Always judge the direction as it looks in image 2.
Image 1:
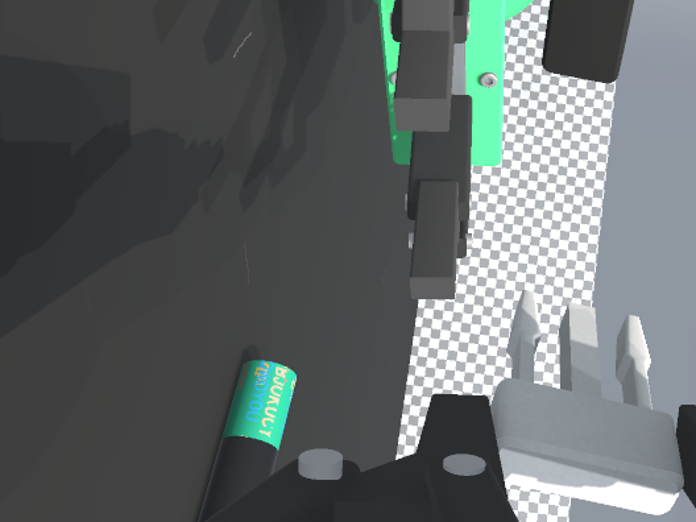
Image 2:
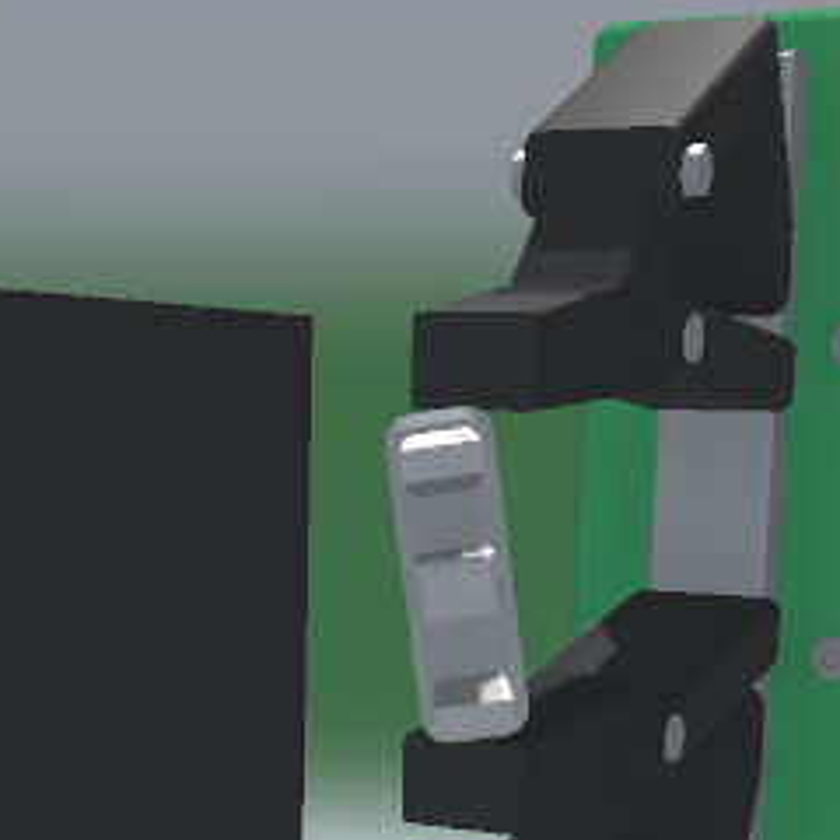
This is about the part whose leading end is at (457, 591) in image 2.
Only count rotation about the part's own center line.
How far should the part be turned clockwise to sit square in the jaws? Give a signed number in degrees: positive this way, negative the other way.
9

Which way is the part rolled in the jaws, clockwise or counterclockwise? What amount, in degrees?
9° counterclockwise
